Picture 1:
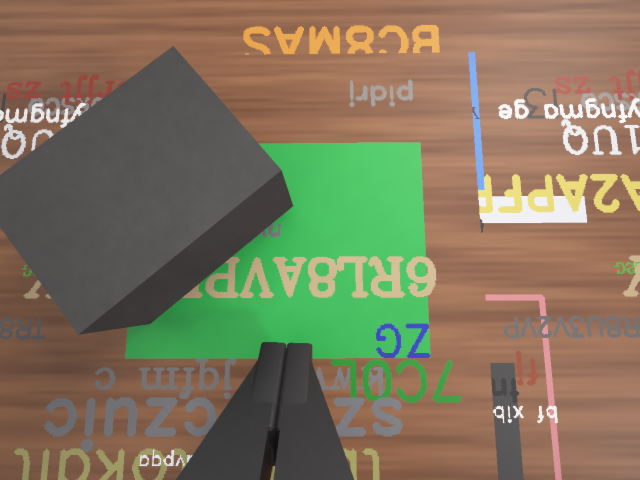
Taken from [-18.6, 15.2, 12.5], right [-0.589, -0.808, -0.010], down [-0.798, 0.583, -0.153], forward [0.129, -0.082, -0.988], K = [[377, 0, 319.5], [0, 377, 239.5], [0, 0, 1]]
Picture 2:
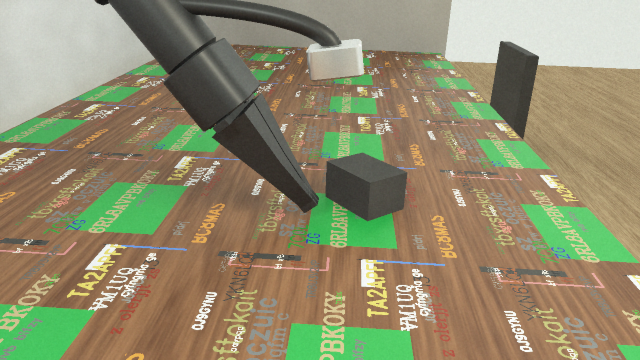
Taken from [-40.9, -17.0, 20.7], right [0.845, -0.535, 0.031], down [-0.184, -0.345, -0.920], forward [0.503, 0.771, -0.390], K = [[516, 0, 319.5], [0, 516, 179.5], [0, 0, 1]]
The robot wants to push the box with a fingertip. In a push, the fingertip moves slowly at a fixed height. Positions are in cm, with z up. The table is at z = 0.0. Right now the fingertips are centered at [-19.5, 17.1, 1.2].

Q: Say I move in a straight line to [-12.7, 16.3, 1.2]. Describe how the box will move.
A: It slides, and turns counterclockwise by about 25° (seen from above).

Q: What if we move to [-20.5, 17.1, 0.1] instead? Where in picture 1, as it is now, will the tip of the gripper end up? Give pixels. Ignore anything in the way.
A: [311, 383]

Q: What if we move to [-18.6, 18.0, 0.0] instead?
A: [253, 350]
